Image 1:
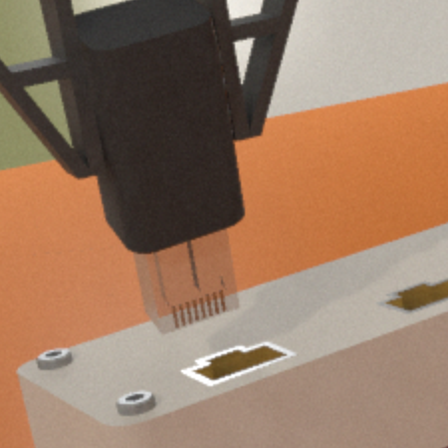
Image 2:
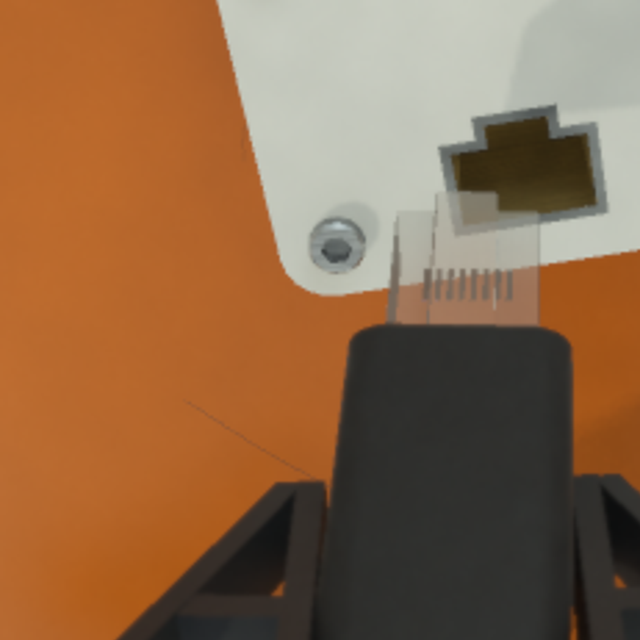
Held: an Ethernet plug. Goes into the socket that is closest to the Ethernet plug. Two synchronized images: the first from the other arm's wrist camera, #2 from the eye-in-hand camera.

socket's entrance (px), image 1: (239, 363)
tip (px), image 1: (192, 310)
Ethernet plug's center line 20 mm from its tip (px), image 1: (169, 187)
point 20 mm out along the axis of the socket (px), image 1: (213, 228)
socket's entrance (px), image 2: (524, 180)
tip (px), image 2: (468, 237)
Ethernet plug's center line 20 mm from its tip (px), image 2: (458, 429)
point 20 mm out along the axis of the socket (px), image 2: (541, 294)
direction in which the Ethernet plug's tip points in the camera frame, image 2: [0.13, -0.69, 0.71]
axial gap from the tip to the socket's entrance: 9.5 mm
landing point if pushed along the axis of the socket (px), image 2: (464, 187)
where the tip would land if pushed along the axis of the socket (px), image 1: (205, 374)
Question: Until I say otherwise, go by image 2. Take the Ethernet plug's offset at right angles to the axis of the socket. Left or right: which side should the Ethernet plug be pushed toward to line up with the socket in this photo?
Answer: right
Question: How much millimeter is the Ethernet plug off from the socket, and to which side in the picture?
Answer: 5.4 mm to the left
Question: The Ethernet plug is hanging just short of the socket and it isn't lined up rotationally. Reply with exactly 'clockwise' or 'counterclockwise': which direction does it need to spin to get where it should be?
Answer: counterclockwise
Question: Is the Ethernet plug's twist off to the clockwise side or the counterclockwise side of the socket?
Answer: clockwise
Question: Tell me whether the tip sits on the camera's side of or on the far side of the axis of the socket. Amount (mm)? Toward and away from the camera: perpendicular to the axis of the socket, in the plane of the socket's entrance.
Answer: 0.1 mm to the far side
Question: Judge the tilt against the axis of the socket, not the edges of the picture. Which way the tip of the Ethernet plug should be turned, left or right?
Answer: It should be turned to the left.
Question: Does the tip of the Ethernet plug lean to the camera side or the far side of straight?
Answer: It leans to the camera side, by 17°.
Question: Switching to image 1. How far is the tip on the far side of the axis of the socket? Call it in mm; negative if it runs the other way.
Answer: -2.0
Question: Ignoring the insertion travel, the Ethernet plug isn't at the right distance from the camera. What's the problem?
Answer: It's too close to the camera.
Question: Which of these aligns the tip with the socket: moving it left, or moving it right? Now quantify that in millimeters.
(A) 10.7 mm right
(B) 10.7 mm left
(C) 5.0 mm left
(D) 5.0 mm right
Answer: D
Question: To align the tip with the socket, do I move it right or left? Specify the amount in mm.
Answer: 5.0 mm right
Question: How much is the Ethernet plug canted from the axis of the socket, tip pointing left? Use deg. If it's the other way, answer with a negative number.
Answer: 1
